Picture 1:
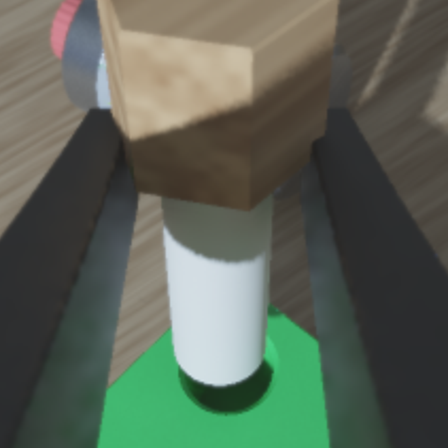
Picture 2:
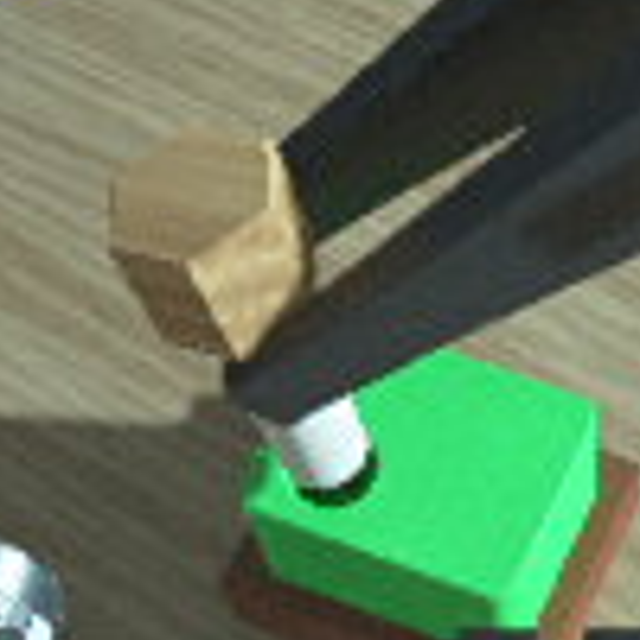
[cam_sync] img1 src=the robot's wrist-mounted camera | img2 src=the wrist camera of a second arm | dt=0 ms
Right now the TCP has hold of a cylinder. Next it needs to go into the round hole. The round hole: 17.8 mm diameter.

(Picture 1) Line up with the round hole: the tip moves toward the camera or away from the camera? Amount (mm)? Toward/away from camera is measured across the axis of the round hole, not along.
toward, 0.6 mm
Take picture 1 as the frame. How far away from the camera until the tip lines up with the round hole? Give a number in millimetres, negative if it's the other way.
-0.6
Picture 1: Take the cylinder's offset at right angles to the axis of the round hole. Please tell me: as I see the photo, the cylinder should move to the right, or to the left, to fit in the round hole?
To the right
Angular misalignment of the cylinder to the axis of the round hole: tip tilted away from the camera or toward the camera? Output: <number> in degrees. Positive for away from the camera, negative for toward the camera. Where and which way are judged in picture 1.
-6
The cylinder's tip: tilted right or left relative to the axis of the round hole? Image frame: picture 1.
left
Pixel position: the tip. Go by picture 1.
(220, 343)
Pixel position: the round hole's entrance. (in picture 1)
(228, 366)
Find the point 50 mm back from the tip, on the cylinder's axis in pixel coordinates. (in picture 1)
(216, 159)
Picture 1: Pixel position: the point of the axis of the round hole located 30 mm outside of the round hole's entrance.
(217, 291)
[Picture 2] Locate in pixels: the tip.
(324, 450)
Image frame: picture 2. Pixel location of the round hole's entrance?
(331, 467)
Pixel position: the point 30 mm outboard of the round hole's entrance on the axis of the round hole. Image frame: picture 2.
(309, 390)
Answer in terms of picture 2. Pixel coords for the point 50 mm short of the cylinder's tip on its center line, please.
(248, 307)
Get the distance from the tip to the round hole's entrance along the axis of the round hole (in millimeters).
9.0 mm
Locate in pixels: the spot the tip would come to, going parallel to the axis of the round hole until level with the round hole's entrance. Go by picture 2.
(330, 471)
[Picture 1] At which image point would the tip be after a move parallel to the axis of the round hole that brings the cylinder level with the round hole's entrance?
(223, 363)
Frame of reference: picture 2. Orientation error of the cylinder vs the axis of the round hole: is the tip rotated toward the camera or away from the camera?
toward
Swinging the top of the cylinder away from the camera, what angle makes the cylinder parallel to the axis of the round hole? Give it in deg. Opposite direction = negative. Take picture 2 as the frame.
-3
